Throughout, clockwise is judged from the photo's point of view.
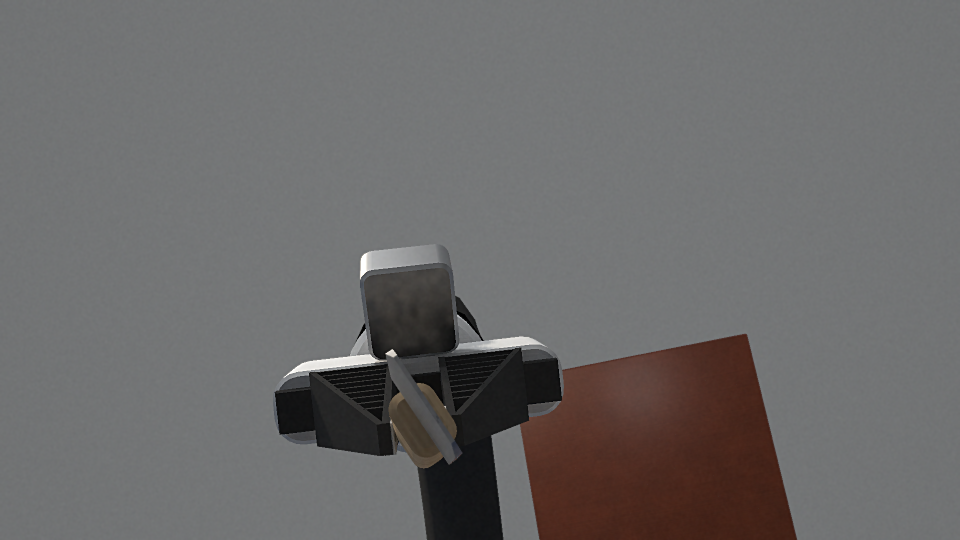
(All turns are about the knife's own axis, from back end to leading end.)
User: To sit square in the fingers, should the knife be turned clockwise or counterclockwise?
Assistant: clockwise
